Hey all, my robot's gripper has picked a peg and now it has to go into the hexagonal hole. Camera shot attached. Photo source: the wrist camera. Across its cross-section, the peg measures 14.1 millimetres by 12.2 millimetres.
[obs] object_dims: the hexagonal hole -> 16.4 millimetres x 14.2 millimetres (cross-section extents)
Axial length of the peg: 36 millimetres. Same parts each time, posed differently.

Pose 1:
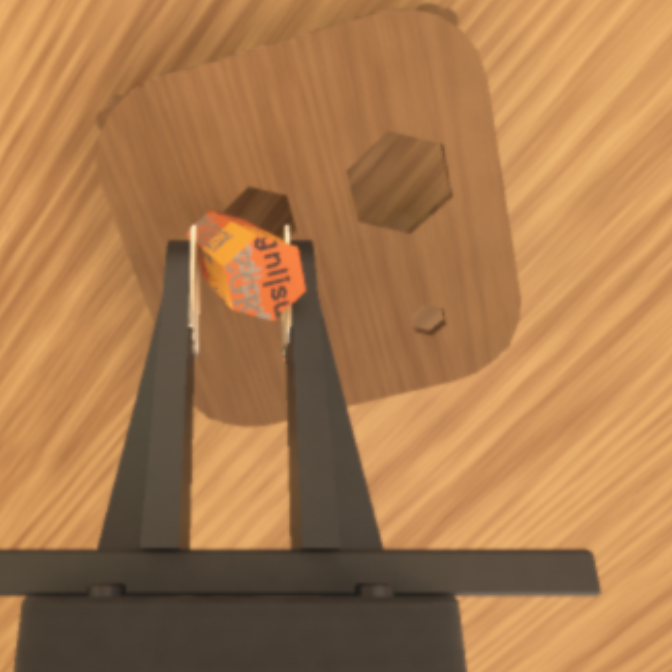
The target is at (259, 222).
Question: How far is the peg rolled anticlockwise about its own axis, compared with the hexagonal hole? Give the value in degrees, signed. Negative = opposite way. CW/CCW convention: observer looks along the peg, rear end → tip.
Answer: -6

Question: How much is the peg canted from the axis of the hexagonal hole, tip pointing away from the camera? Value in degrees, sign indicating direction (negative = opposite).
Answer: 13

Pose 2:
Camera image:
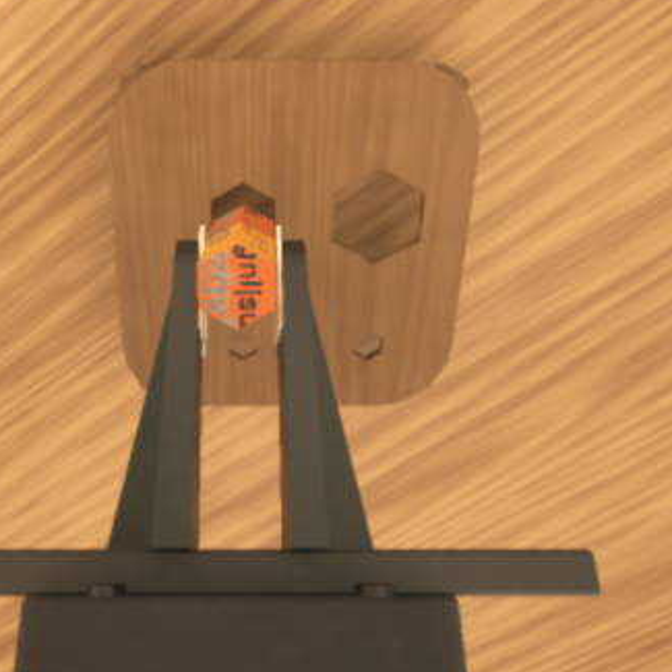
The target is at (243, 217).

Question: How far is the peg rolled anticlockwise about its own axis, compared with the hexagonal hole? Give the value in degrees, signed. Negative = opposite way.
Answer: 0

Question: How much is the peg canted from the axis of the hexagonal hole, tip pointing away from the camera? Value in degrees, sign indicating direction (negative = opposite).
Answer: 10

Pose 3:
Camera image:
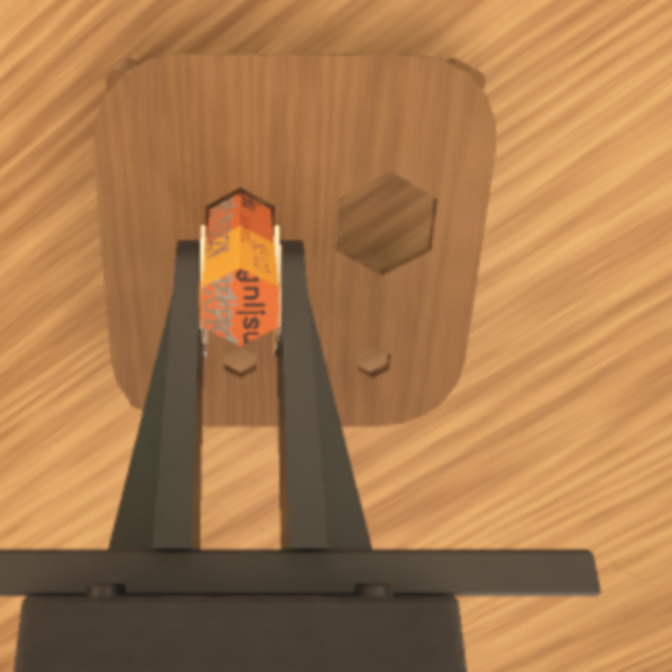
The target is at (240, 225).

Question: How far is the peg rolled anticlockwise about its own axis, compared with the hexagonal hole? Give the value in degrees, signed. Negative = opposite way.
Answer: 0

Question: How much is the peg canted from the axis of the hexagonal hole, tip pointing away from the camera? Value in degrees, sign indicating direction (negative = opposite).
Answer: 0

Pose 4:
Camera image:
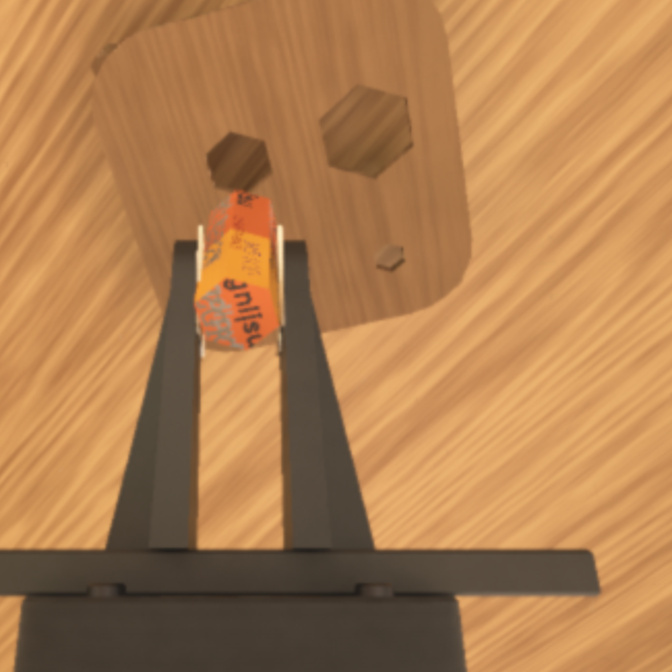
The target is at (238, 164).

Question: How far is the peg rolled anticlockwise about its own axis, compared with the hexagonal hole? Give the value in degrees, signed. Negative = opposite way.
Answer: 0

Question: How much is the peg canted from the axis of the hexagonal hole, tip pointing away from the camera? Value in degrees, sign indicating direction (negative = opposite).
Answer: 0

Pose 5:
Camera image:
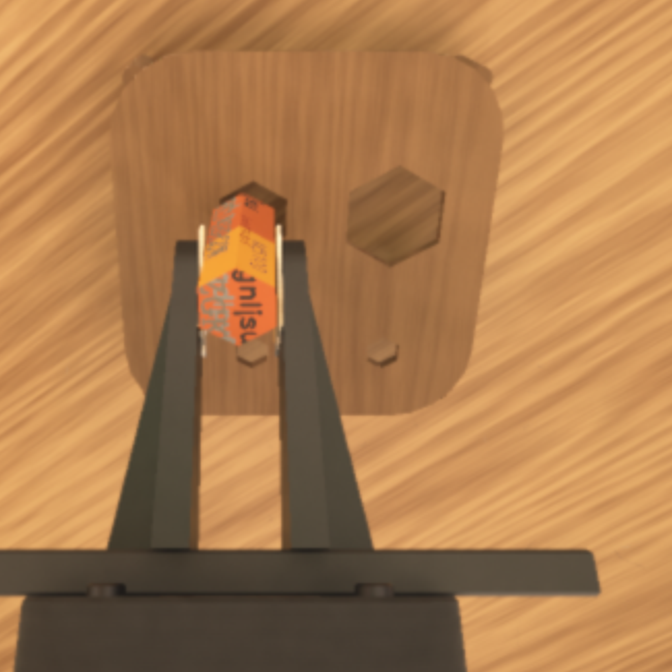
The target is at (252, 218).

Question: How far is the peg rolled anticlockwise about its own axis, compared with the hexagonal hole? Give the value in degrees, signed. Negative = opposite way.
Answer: 2

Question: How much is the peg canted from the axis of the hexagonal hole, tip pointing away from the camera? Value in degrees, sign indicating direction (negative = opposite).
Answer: 0

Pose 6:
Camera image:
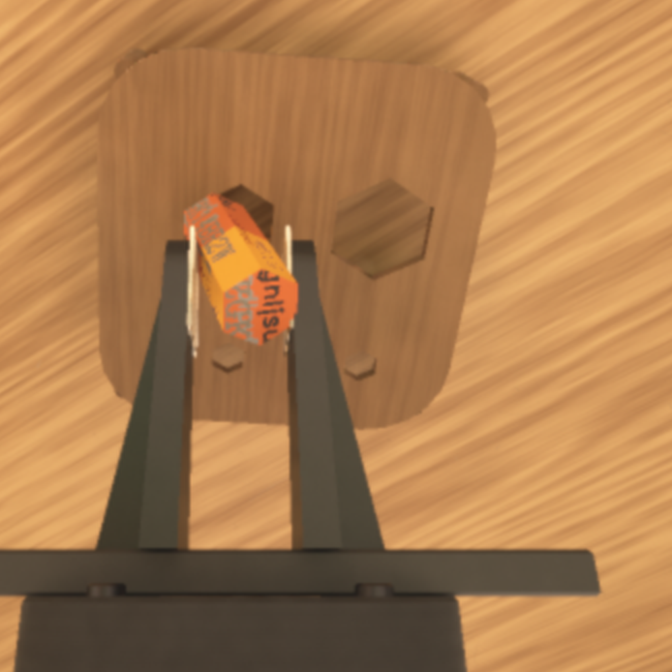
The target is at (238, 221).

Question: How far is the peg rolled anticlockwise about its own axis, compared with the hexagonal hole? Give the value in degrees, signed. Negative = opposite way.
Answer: 4

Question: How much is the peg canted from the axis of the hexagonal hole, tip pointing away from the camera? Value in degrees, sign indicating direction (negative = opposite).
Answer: 0

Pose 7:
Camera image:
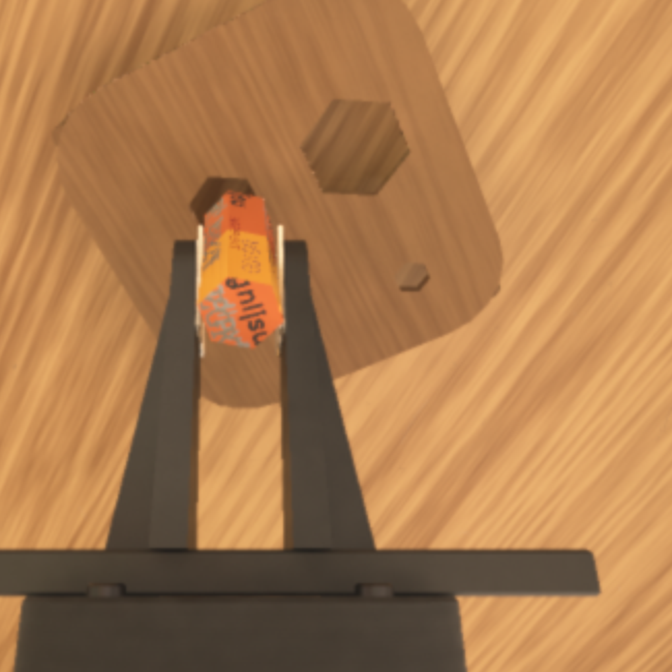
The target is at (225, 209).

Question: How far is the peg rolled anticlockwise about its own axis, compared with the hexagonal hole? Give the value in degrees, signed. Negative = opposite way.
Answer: -9

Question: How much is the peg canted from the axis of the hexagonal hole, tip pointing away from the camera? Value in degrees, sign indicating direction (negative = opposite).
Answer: -2

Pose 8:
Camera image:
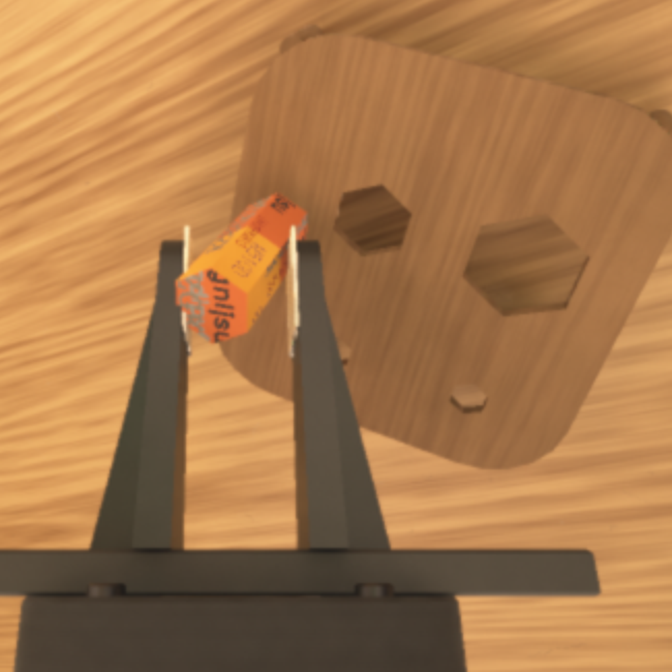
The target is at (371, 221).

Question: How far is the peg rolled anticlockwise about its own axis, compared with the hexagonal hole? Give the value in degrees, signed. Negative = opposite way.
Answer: 10

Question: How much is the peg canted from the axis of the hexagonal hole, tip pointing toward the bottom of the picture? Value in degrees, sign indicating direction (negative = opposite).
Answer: 1
